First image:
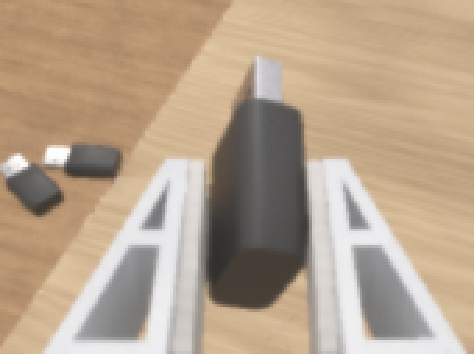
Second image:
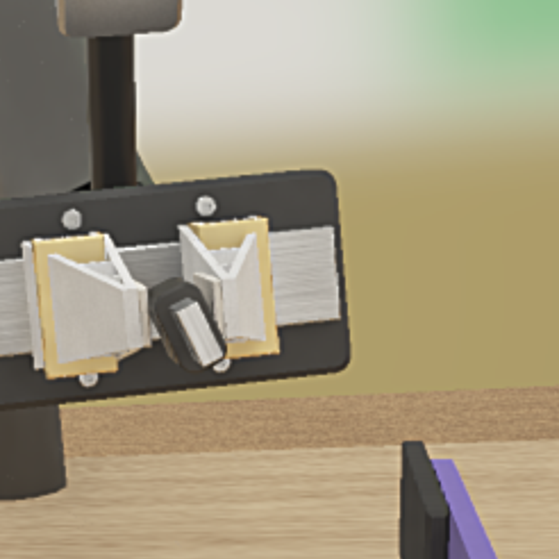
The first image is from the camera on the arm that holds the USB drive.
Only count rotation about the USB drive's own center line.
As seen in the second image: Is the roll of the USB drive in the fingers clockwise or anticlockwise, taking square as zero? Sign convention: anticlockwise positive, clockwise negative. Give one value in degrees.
20
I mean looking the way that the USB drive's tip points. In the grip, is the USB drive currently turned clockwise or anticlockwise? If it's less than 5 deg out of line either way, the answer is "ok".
Clockwise
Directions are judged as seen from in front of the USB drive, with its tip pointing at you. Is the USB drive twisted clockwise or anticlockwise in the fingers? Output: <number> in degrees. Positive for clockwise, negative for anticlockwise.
-20
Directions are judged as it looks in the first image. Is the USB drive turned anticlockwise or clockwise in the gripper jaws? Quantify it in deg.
Clockwise, 20 deg
